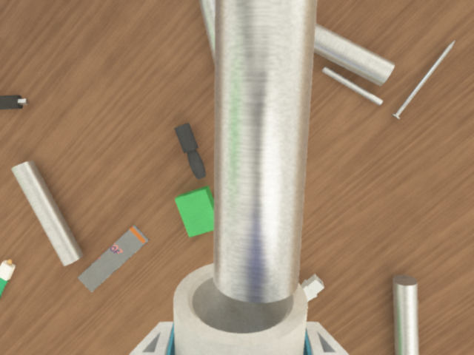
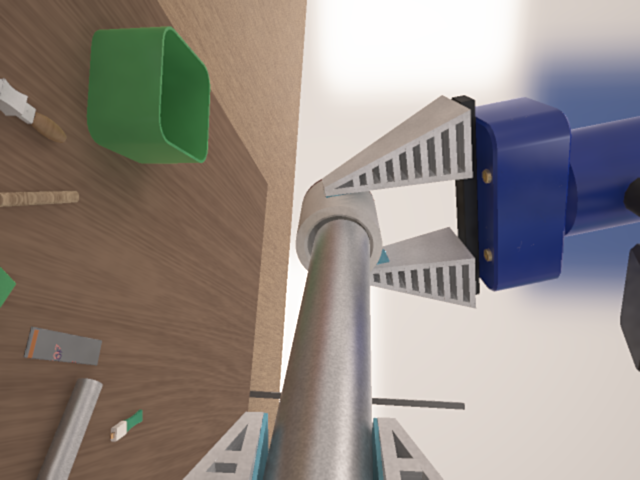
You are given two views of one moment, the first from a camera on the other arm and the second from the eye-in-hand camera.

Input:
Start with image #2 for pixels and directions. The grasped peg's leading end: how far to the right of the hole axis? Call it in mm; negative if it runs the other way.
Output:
1.2
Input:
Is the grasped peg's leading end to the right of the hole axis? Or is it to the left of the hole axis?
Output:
Right
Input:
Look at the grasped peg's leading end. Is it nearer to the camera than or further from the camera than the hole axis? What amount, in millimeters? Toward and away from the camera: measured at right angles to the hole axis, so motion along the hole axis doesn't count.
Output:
Nearer, 3.7 mm
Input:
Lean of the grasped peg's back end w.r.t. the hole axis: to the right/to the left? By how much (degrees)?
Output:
Left, 3°
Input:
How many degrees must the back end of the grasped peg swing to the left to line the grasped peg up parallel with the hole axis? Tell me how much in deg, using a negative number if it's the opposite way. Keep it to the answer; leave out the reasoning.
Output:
-3
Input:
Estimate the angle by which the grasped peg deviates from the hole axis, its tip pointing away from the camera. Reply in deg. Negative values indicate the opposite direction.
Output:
-1
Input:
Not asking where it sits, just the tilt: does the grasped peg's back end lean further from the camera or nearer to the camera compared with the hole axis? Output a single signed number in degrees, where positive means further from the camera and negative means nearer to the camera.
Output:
1
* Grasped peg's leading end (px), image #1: [255, 277]
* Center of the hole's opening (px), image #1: [240, 295]
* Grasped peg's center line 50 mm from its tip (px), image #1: [263, 63]
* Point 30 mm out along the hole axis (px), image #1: [243, 182]
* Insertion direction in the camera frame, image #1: [-0.02, 0.96, 0.28]
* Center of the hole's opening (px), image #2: [338, 246]
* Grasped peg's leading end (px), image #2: [341, 244]
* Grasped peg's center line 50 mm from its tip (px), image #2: [333, 330]
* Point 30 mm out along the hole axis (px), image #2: [339, 288]
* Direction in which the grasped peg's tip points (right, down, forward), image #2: [0.08, -0.44, 0.89]
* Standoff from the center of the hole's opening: 6.1 mm
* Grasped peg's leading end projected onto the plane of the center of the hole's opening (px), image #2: [341, 237]
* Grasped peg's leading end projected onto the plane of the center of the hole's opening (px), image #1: [254, 299]
